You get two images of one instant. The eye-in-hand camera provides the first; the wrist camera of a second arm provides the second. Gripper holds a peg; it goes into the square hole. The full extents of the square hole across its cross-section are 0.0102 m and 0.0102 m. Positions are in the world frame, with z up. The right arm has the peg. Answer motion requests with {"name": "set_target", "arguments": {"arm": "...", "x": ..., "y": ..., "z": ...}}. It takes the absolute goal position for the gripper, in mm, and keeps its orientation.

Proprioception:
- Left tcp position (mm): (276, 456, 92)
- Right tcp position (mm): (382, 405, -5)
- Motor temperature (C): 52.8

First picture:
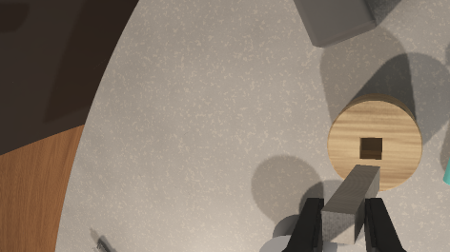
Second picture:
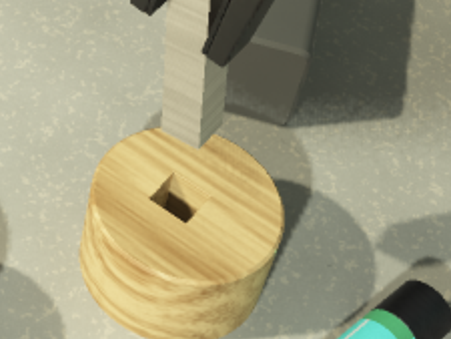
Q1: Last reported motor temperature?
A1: 52.8 C
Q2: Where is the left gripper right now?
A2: (276, 456, 92)
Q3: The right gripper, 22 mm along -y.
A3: {"name": "set_target", "arguments": {"arm": "right", "x": 382, "y": 383, "z": -5}}
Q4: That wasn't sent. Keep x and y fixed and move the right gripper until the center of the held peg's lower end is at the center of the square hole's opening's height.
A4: {"name": "set_target", "arguments": {"arm": "right", "x": 382, "y": 405, "z": -33}}
